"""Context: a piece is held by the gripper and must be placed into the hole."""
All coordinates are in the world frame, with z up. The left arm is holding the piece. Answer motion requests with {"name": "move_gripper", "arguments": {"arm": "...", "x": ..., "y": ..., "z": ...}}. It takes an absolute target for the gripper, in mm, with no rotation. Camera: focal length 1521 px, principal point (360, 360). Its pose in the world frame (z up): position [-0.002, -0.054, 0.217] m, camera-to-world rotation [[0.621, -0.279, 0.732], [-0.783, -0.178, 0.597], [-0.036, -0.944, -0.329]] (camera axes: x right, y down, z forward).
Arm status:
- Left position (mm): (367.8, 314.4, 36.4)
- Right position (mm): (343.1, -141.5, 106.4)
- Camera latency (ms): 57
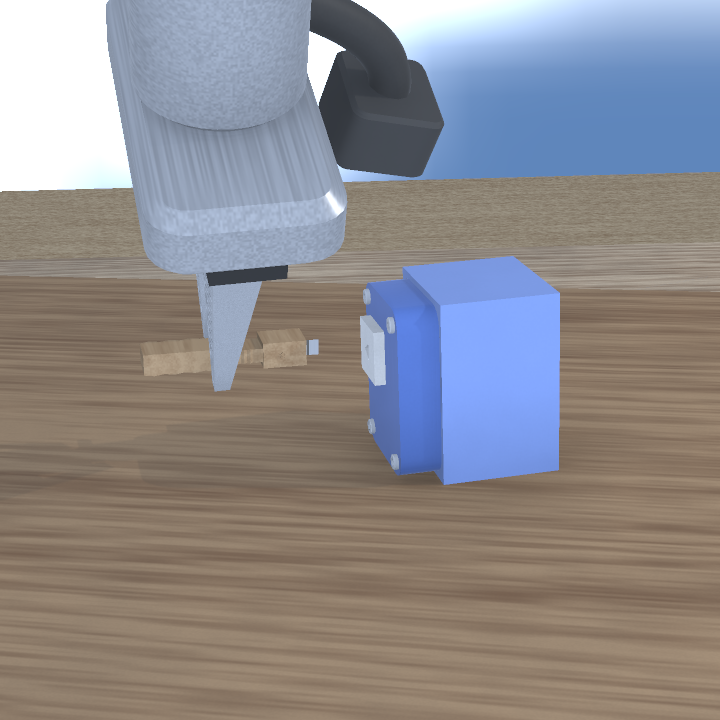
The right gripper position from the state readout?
(343.1, -141.5, 106.4)
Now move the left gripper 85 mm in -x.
{"name": "move_gripper", "arguments": {"arm": "left", "x": 282.8, "y": 314.4, "z": 36.4}}
